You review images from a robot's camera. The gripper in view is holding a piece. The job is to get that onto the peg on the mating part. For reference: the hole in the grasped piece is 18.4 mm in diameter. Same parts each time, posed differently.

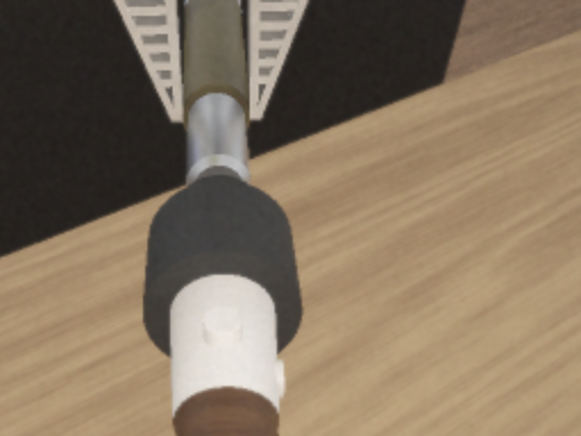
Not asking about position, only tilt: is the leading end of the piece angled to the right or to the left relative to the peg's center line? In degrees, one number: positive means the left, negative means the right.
0
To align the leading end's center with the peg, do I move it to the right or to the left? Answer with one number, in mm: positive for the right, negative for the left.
+0.1
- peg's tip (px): (218, 187)
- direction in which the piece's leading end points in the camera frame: [-0.02, -0.72, 0.69]
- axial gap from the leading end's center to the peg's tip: 11.5 mm

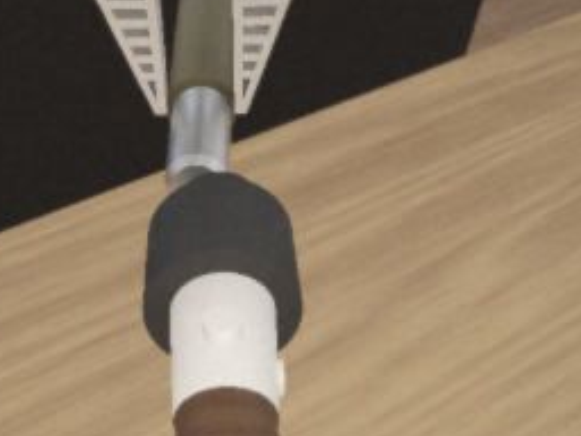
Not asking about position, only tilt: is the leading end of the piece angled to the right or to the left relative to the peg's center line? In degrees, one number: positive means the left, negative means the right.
+2
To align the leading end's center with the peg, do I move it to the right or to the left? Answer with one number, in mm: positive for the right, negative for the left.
-5.9
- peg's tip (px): (197, 187)
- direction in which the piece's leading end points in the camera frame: [-0.02, -0.73, 0.68]
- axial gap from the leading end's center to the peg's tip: 9.4 mm

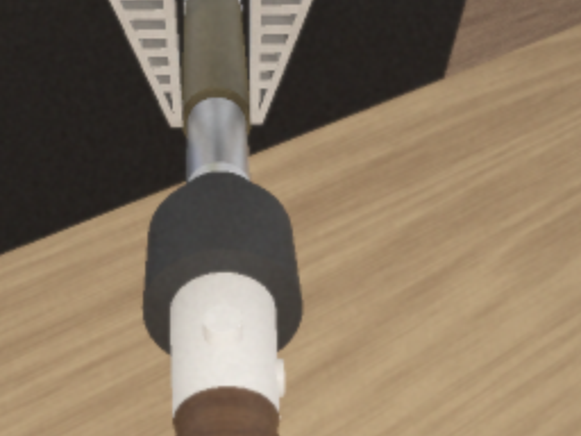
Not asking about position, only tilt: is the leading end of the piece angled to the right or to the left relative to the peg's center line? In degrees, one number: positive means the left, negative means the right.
0
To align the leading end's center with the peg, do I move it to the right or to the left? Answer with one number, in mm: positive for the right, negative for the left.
0.0
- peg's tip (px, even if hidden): (218, 196)
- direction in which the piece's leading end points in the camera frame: [-0.02, -0.73, 0.68]
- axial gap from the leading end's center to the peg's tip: 5.8 mm

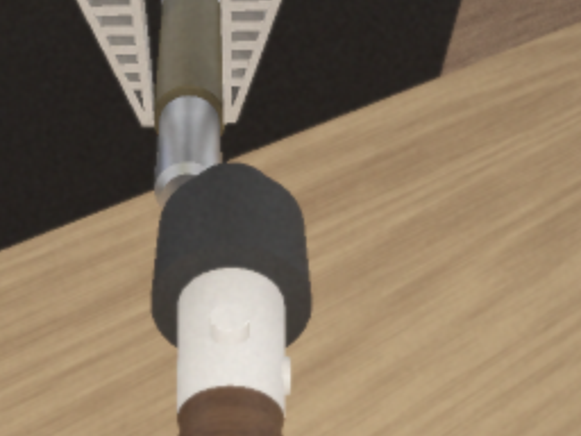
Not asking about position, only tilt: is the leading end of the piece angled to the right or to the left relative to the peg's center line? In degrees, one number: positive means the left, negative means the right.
-2
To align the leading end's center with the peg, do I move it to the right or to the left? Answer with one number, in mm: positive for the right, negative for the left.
-10.8
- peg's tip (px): (188, 196)
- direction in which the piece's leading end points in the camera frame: [0.01, -0.75, 0.66]
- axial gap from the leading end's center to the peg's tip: 1.9 mm

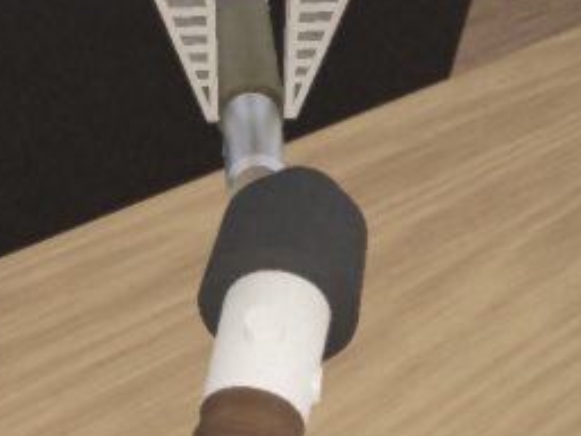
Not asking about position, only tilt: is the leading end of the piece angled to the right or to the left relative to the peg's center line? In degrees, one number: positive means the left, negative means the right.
-13
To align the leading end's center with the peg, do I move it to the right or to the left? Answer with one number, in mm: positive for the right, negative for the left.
-10.3
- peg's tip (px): (257, 187)
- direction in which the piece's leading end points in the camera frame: [0.20, -0.73, 0.65]
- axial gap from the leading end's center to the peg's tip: 15.5 mm

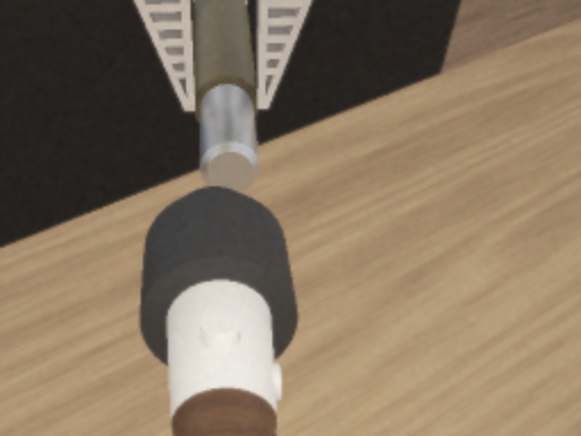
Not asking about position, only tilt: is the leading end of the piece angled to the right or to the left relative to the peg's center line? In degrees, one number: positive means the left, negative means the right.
+1
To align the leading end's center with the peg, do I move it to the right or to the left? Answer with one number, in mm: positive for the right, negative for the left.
+5.0
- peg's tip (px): (230, 172)
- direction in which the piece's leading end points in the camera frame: [-0.04, -0.69, 0.72]
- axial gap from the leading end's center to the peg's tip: 27.8 mm

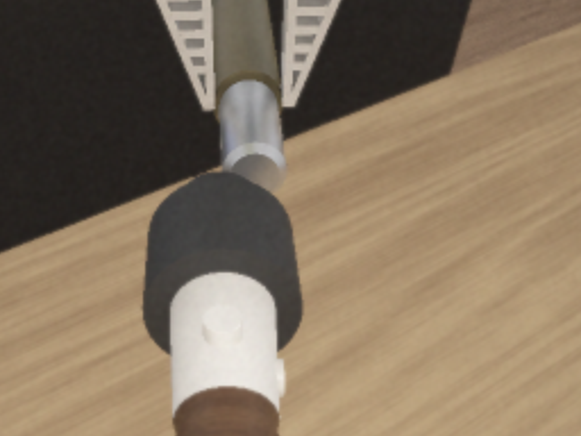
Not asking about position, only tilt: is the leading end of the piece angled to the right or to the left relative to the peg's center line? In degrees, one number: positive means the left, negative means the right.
0
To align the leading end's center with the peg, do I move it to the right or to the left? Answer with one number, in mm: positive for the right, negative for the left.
+9.5
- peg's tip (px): (254, 176)
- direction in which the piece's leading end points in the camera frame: [-0.02, -0.73, 0.68]
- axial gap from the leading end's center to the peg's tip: 10.8 mm

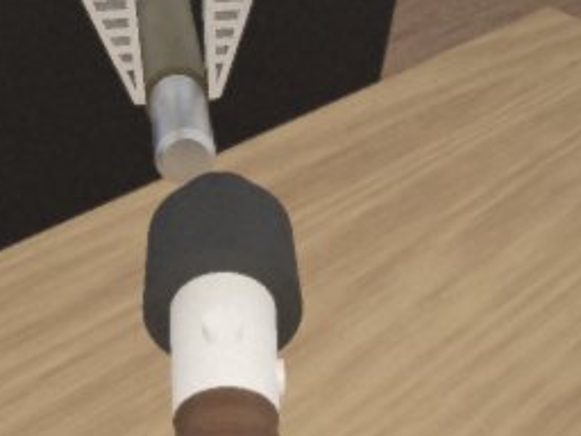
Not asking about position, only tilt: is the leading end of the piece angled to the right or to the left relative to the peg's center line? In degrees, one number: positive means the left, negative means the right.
-5
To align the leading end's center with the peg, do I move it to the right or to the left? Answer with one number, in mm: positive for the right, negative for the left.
-6.4
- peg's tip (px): (186, 160)
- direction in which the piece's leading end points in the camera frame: [-0.02, -0.73, 0.68]
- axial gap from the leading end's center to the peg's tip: 26.1 mm
